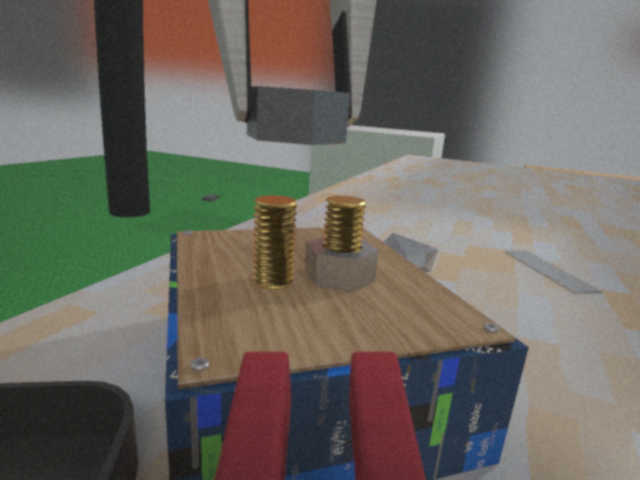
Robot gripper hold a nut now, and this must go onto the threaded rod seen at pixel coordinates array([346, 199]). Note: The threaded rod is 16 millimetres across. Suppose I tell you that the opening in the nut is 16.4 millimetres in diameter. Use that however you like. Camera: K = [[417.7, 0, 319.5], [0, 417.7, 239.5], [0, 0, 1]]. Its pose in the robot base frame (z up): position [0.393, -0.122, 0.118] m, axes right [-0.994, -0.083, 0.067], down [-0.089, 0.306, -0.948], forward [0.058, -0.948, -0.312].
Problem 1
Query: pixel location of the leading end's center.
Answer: (295, 139)
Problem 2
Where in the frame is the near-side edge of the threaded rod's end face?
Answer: (346, 203)
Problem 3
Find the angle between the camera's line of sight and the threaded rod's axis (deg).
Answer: 78
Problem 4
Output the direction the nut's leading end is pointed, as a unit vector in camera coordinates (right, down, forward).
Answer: [-0.07, 0.95, 0.31]
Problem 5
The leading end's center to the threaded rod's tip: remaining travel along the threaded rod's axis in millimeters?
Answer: 24 mm
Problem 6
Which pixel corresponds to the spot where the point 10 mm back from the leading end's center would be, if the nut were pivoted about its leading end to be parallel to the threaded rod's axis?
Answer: (296, 103)
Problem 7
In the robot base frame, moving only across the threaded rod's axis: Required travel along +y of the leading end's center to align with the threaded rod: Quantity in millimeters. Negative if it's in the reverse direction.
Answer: -36
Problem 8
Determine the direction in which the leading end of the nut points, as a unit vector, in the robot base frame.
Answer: [0.00, 0.00, -1.00]
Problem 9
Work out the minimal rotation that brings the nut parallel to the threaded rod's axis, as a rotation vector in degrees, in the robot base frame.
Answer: [0, 0, 0]
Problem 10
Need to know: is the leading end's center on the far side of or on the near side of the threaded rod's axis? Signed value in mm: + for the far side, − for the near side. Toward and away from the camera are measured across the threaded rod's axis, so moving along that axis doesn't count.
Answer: -35
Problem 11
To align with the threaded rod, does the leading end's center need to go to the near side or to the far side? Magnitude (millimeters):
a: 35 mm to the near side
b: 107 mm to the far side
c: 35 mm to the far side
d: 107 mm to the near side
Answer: c
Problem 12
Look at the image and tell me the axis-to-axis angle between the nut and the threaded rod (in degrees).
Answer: 0
